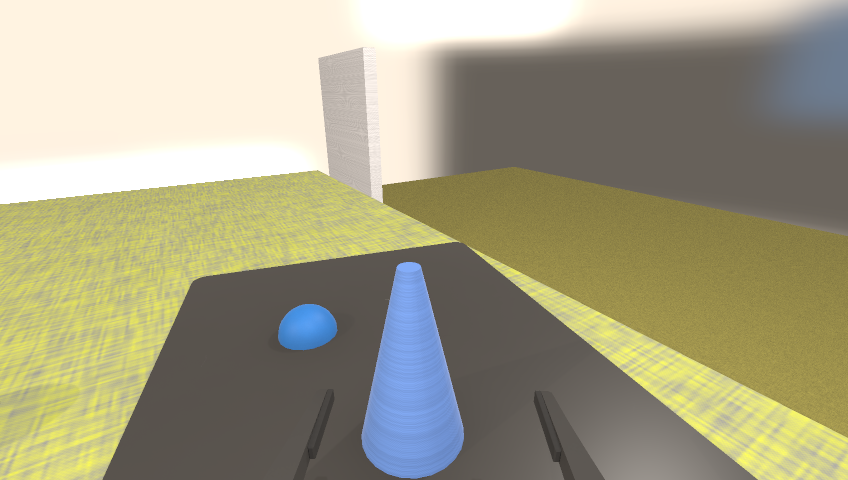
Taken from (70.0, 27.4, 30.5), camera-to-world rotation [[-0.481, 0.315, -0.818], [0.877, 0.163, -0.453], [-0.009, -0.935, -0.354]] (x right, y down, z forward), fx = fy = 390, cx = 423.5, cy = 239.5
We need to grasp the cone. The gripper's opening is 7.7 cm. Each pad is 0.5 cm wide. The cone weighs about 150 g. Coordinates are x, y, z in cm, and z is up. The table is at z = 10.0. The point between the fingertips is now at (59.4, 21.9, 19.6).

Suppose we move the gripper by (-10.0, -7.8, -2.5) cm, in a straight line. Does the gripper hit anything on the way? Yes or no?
No

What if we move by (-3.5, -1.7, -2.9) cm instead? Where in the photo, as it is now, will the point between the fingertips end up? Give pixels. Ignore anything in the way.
(435, 384)

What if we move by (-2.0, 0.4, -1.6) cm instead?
(462, 396)

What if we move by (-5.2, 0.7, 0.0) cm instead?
(495, 331)
